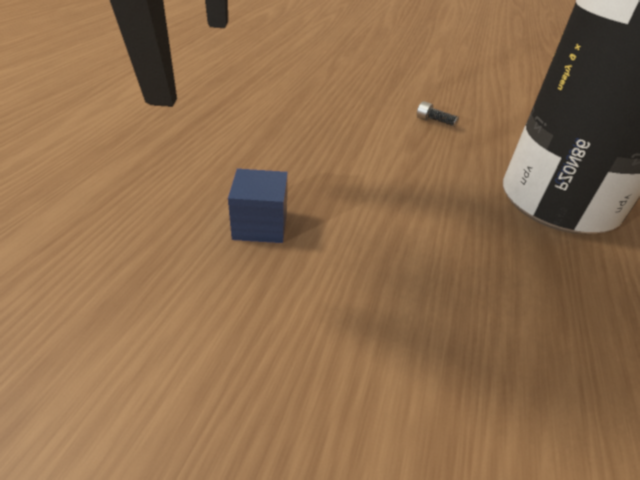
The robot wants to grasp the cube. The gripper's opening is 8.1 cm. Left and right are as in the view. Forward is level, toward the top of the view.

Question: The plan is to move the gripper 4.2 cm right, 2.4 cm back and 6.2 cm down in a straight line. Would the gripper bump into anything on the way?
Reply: No.
